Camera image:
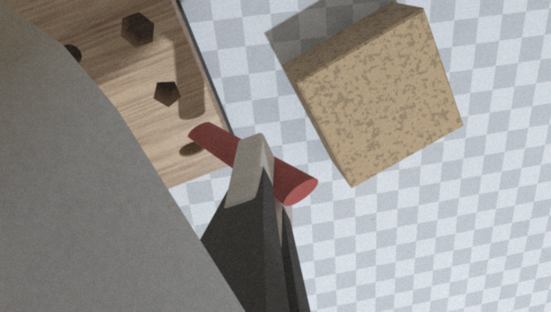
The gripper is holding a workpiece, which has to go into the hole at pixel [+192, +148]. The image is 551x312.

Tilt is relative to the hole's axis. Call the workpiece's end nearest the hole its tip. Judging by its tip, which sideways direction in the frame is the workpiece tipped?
Left

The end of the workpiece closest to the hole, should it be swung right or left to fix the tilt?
It should be swung right.

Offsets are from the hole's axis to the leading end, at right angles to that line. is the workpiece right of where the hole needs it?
yes

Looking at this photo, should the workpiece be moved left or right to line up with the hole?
It should be moved left.

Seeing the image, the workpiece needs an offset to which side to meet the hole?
The left

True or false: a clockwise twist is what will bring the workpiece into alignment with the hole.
True

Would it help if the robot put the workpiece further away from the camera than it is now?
Yes

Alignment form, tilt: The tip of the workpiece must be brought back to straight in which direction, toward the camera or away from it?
The tip must be brought back 7.9° toward the camera.

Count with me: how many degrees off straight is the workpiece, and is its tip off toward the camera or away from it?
7.9 degrees, away from the camera.

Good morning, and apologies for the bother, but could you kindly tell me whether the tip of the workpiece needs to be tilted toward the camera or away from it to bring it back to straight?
Toward
